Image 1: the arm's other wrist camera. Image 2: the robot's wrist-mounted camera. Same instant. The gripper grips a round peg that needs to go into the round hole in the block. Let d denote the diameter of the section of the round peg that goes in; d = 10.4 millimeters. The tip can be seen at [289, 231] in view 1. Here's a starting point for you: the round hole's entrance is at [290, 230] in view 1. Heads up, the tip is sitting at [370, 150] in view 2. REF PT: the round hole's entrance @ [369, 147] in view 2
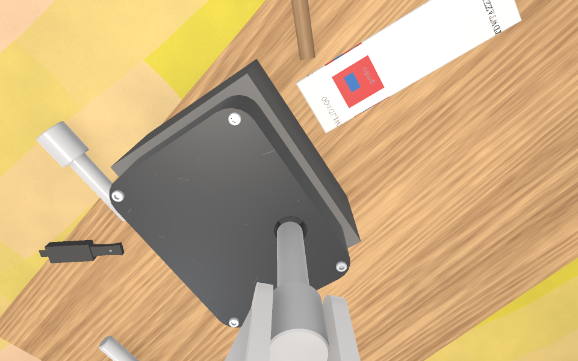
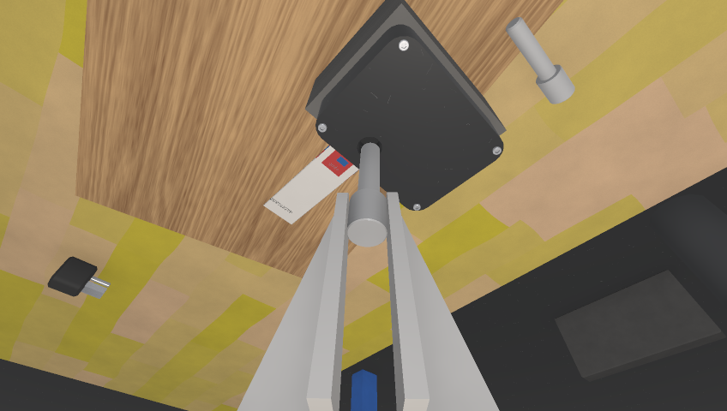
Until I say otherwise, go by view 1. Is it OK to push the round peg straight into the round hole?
Yes. It's lined up and straight, so guide it straight in.
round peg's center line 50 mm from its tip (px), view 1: [295, 318]
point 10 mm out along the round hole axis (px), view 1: [290, 244]
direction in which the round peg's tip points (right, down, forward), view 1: [-0.03, -0.38, 0.93]
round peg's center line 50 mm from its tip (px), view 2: [367, 211]
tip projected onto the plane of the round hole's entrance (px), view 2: [370, 148]
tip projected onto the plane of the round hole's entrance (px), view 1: [289, 229]
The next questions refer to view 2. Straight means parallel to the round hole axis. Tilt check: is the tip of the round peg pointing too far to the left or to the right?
right
